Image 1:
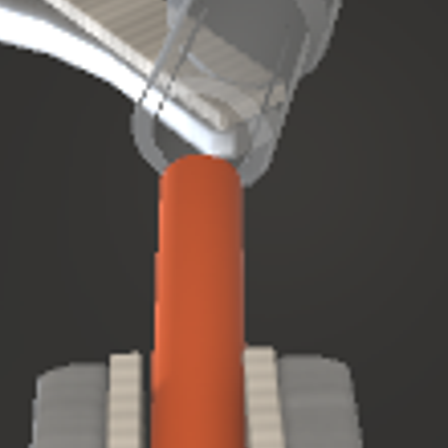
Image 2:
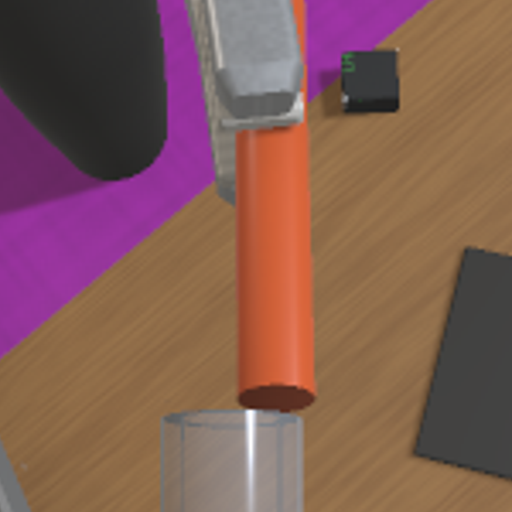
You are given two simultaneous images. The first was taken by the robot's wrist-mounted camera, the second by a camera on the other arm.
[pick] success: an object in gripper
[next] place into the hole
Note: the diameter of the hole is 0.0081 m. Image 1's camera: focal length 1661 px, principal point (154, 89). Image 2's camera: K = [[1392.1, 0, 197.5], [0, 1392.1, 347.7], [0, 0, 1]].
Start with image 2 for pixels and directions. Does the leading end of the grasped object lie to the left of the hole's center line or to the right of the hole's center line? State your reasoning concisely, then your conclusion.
Tip at (275, 399), hole at (230, 419)
Gap along the axis ≈ 1.7 mm
Pushed straight in, it lands at (276, 419)
Its miss has a component of 45.2 px to the right
Scale that way ≈ 12.3 px/mm
Offset = 45.2 / 12.3 = 3.7 mm
Answer: Right
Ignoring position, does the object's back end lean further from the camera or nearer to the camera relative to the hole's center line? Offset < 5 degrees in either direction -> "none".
Further
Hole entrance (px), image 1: (202, 136)
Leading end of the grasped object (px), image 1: (201, 186)
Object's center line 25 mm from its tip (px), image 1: (198, 422)
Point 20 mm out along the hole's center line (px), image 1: (134, 308)
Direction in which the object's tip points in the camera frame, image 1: [0.03, -0.58, 0.81]
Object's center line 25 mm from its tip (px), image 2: (272, 136)
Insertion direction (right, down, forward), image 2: [0.00, 0.98, -0.18]
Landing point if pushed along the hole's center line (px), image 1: (205, 173)
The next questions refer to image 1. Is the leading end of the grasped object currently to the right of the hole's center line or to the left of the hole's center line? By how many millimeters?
Right, 1.3 mm
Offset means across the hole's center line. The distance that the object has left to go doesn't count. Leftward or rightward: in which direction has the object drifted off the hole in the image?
Rightward
